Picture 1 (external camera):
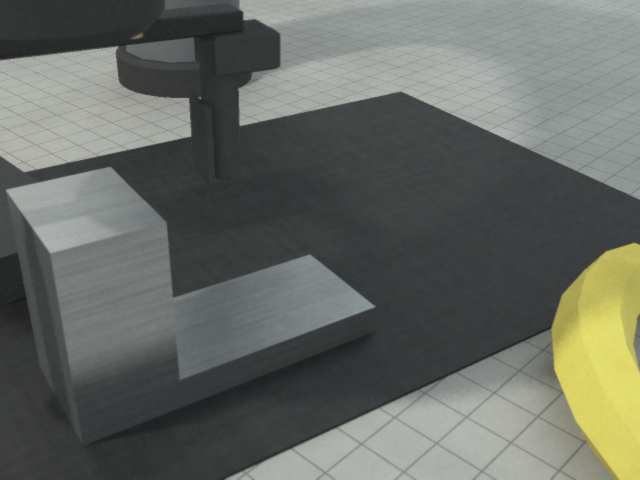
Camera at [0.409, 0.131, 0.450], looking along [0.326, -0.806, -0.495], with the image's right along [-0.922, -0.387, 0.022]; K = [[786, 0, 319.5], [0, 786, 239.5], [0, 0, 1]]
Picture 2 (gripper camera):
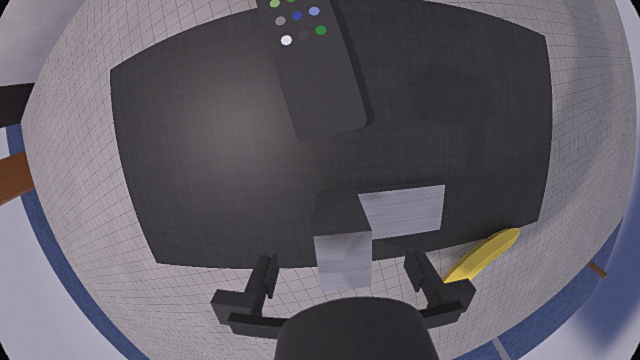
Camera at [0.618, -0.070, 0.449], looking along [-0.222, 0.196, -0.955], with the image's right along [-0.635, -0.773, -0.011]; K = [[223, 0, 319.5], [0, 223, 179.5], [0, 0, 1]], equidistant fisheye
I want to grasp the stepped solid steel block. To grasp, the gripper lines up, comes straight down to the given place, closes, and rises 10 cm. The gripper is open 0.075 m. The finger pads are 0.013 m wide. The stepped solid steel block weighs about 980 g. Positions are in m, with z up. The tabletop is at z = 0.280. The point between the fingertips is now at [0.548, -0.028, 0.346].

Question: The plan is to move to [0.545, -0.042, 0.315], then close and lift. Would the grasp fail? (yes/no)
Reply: no

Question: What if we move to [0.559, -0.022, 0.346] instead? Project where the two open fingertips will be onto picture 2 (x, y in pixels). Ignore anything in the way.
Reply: [259, 254] and [388, 251]

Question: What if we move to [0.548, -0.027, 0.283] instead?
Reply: [290, 215] and [380, 213]
